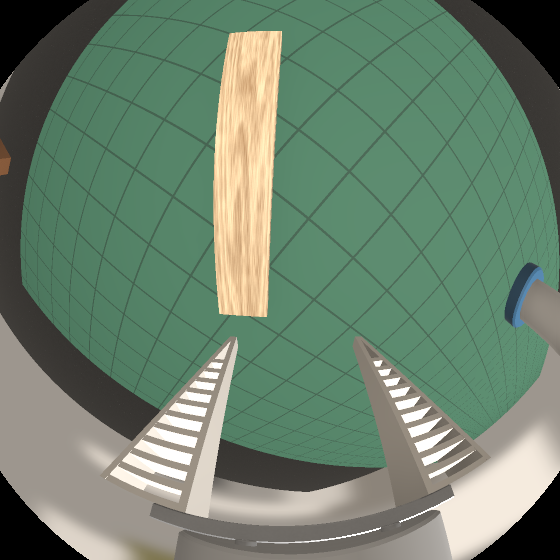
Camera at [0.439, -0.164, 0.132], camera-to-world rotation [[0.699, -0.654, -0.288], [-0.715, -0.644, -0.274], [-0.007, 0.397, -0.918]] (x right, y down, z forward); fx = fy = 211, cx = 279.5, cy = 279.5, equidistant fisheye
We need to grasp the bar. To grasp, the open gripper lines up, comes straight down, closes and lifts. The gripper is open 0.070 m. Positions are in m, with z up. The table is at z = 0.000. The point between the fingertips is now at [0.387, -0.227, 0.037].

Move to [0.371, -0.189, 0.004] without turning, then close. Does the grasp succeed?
Yes

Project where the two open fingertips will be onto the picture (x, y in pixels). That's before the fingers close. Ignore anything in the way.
[192, 292] and [289, 294]

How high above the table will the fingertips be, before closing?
0.004 m

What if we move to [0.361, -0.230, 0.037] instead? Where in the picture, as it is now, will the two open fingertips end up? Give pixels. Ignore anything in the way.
[216, 363] and [323, 366]
